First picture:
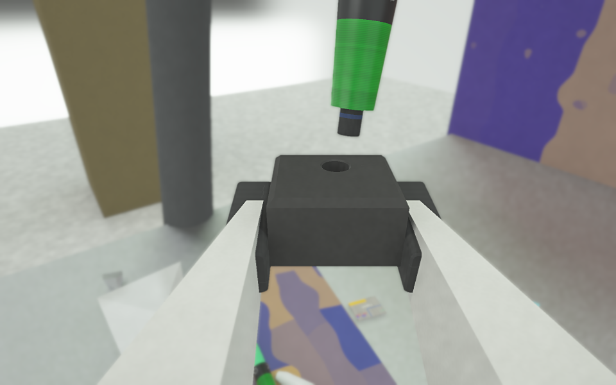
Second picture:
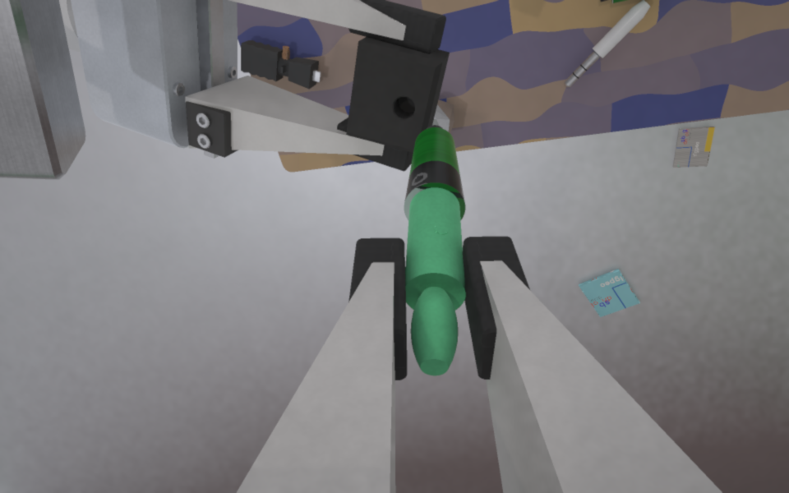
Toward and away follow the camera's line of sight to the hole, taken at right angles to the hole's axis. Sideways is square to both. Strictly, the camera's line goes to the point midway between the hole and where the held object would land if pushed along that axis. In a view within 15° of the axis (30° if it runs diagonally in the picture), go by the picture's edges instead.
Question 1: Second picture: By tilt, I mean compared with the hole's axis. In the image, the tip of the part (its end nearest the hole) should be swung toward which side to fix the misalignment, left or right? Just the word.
right
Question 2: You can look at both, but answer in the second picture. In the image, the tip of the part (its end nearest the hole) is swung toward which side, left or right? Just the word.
left
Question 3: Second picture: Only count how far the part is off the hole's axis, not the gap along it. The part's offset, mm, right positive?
13 mm
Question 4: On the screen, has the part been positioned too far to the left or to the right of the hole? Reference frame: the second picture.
It has been positioned too far to the right.
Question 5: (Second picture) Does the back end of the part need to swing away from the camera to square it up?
No
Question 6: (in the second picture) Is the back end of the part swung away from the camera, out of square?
Yes
